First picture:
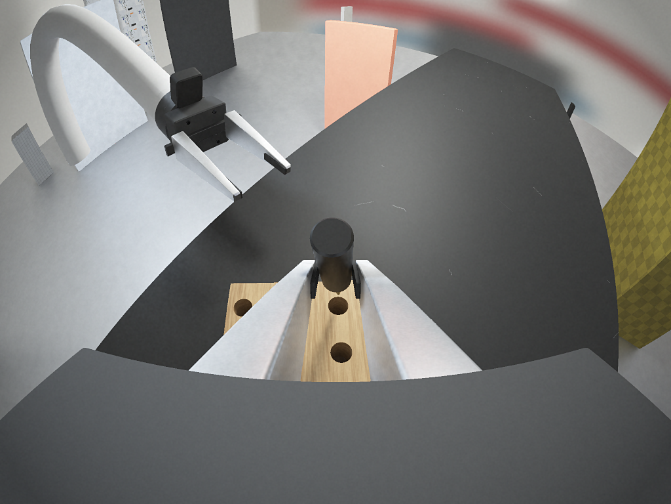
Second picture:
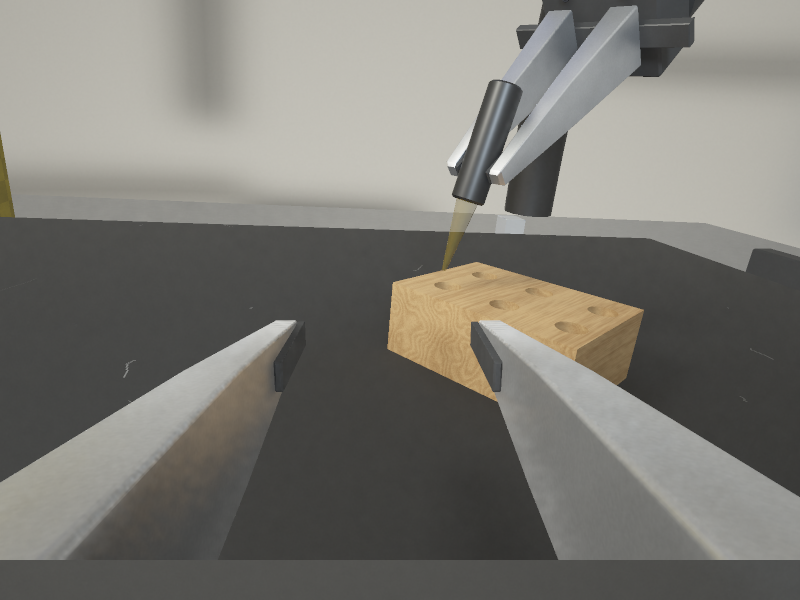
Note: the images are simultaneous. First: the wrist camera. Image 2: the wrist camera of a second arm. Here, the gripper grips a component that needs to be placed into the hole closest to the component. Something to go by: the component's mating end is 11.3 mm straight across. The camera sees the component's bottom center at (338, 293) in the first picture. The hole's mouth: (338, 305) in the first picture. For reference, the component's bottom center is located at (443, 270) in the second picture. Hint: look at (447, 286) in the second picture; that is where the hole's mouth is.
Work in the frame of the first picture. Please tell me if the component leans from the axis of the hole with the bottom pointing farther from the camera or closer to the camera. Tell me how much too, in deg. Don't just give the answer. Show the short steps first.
Bottom at (338, 293)
50 mm back along its center line: (335, 271)
If it were straight, that would be at (341, 250)
The difference has a component of 19.2 px closer to the camera
At about 1.51 px/mm, that's 19.2 / 1.51 = 12.7 mm
Its upper end leans asin(12.7 / 50) = 15° that way, so its bottom points farther from the camera
=> Farther, 15°

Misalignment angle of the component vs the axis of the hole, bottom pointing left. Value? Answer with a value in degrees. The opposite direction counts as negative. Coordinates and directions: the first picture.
-2

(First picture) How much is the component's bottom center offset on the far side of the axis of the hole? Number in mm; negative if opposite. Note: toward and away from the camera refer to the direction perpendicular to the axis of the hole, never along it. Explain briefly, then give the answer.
The first picture: bottom at (338, 293), hole at (338, 305)
The second picture: bottom at (443, 270), hole at (447, 286)
Let g be the gap along the axis, d the offset away from the first picture's camera, and s the offset to the right in the first picture
s ≈ -0.5 mm
In the first picture it looks 8.7 mm out along the axis: 0.43 g + 0.9 d = 8.7
In the second picture it looks 7.9 mm out along the axis: 0.95 g - 0.22 d + 0.2 s = 7.9
Solving: g = 9.6 mm, d = 5.1 mm
=> +5.1
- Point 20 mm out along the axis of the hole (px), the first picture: (339, 292)
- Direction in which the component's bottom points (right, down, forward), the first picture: [0.04, 0.37, 0.93]
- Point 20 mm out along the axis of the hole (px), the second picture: (452, 249)
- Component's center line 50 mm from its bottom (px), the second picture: (475, 176)
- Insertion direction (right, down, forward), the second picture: [-0.08, 0.94, 0.34]
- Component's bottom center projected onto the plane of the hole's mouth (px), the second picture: (441, 287)
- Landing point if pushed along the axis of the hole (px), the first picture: (337, 299)

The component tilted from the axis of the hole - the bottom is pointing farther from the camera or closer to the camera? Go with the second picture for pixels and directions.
Closer

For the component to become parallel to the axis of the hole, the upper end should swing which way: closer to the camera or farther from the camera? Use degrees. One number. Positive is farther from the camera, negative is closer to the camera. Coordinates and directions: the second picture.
-9
